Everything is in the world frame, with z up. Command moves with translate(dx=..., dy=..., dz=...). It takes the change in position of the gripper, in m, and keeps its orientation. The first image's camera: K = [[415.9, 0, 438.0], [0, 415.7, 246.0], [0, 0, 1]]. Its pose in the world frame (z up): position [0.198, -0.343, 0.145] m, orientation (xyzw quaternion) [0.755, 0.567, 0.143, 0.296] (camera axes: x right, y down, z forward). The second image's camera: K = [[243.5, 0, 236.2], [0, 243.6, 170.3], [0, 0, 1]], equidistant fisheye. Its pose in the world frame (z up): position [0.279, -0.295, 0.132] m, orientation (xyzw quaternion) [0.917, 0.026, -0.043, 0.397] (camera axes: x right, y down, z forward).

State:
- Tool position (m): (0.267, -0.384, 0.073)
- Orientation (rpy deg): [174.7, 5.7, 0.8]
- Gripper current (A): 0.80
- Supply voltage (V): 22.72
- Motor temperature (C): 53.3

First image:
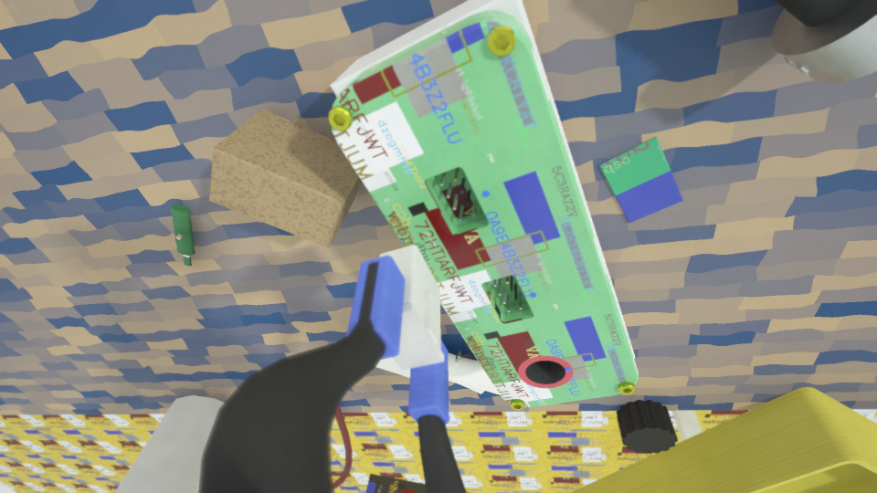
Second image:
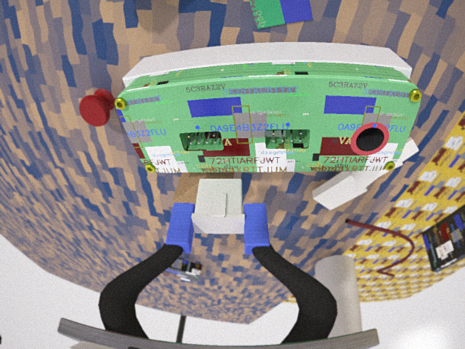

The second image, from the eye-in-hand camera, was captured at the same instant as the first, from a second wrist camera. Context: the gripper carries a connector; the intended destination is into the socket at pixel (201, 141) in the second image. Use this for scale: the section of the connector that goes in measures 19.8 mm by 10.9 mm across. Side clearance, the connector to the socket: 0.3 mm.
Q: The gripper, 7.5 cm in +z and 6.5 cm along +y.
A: translate(dx=0.000, dy=0.065, dz=0.075)

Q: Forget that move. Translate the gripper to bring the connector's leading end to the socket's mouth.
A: translate(dx=-0.011, dy=0.016, dz=-0.014)
